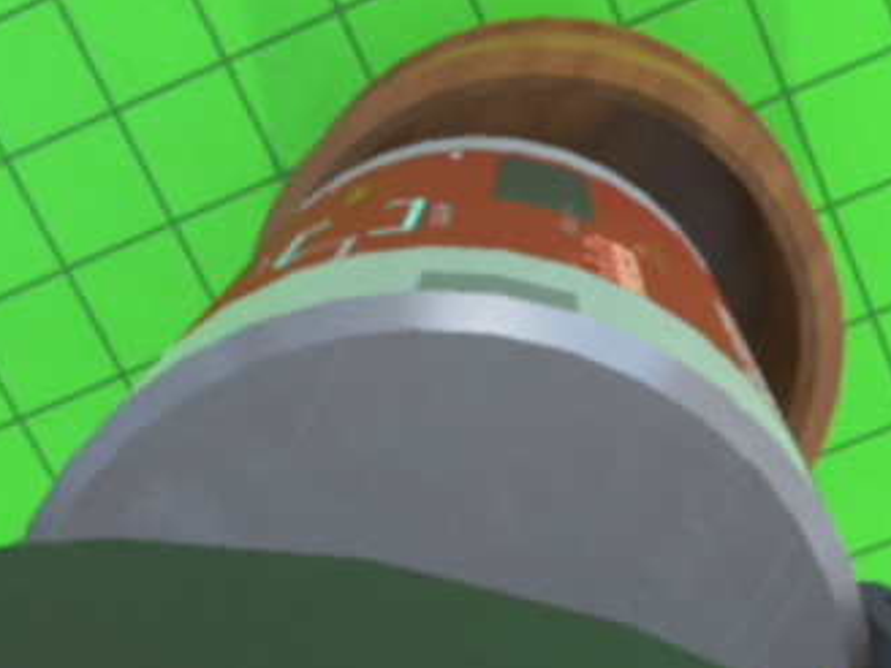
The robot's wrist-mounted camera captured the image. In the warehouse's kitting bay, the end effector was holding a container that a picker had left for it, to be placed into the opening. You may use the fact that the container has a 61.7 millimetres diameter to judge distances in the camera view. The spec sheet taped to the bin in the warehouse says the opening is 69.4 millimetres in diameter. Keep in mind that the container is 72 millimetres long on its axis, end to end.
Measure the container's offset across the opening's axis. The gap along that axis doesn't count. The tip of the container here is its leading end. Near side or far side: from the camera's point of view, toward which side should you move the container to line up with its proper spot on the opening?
Near side
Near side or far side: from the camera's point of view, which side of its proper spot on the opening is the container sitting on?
Far side
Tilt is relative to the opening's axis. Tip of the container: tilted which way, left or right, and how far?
2° to the left
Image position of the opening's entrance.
(542, 352)
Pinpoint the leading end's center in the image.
(484, 383)
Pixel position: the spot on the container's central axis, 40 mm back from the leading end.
(464, 524)
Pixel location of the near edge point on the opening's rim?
(589, 94)
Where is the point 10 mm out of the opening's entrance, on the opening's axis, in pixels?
(539, 377)
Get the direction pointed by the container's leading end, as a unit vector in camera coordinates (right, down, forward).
[-0.03, -0.25, 0.97]
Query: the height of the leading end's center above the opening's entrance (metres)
0.0117 m
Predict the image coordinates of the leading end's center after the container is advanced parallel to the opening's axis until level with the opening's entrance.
(490, 354)
